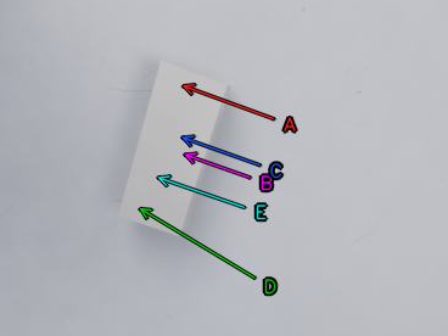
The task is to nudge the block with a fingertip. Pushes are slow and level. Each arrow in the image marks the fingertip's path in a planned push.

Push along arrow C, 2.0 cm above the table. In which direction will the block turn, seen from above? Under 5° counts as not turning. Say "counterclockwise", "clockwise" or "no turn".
counterclockwise
